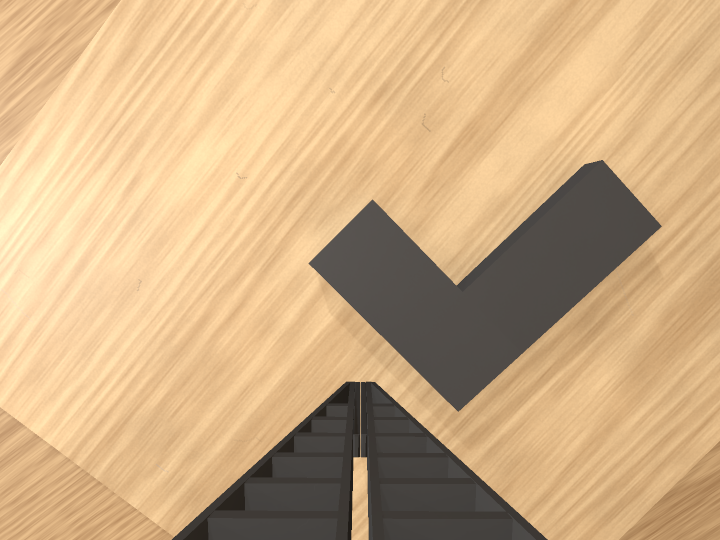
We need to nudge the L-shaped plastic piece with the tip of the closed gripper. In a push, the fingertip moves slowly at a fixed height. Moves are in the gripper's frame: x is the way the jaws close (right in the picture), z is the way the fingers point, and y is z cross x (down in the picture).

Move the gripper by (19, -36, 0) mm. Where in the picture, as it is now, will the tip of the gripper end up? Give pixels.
(416, 288)

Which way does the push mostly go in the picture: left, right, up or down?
up

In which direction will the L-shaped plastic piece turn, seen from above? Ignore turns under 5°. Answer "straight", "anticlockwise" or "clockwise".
clockwise

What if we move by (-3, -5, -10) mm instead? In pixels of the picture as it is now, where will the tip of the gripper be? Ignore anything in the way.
(351, 388)

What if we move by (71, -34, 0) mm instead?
(569, 296)
